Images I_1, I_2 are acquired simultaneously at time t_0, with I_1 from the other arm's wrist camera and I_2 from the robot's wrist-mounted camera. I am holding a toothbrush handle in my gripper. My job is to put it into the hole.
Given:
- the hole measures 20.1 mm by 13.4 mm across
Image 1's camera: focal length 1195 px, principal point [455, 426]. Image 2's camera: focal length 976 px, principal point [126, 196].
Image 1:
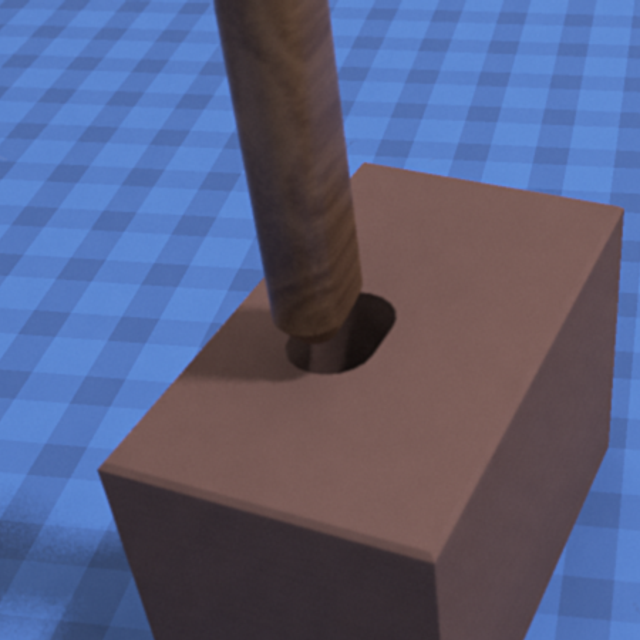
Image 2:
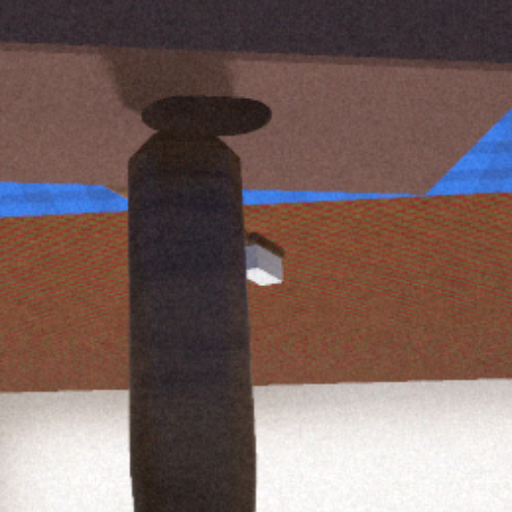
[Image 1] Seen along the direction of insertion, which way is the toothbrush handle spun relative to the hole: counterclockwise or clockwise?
It's spun counterclockwise.
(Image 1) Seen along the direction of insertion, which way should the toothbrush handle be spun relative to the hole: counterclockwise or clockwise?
It should be spun clockwise.
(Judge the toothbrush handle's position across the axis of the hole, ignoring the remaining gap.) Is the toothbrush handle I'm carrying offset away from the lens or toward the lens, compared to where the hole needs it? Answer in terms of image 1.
It's offset toward the lens.
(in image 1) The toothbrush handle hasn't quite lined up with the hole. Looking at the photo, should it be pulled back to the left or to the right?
It should be pulled back to the right.
